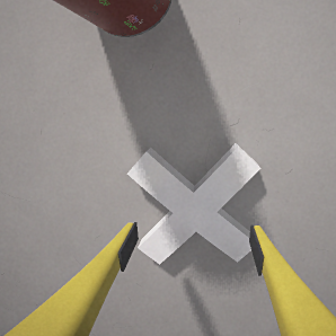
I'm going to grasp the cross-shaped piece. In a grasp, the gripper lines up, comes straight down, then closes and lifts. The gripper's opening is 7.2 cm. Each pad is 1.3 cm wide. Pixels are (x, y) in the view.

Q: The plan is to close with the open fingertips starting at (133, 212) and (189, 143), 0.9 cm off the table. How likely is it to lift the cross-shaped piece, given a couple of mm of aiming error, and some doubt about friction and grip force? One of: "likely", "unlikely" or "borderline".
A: likely
